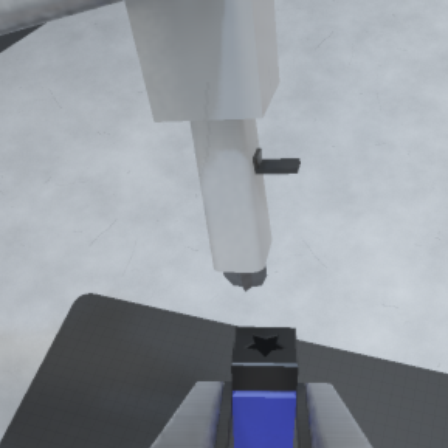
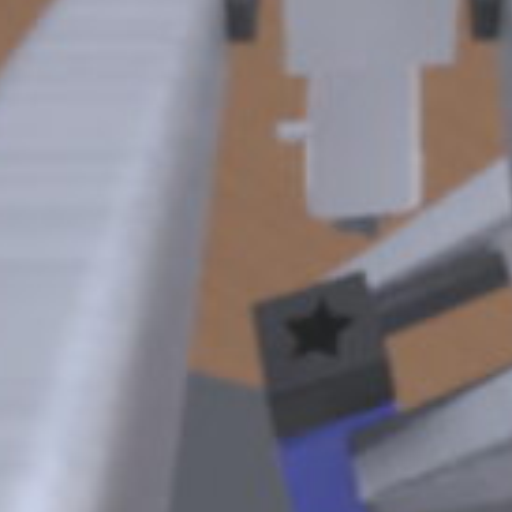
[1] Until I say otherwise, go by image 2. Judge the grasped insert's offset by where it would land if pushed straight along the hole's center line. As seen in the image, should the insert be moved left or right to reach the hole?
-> Left

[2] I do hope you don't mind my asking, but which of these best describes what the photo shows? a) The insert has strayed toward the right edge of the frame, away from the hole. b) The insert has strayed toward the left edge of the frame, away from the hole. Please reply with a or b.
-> a

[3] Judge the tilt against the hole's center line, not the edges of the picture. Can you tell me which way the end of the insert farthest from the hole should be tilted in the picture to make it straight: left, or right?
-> Left

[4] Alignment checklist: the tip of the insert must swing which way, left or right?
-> right

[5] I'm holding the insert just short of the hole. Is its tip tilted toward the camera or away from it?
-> Away from the camera.

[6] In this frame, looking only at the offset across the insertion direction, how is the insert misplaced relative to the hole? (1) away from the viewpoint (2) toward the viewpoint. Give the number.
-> 2

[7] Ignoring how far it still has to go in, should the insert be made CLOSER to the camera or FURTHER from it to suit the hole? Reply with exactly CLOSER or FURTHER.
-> FURTHER

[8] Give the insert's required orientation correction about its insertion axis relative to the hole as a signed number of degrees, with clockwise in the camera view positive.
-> -9°
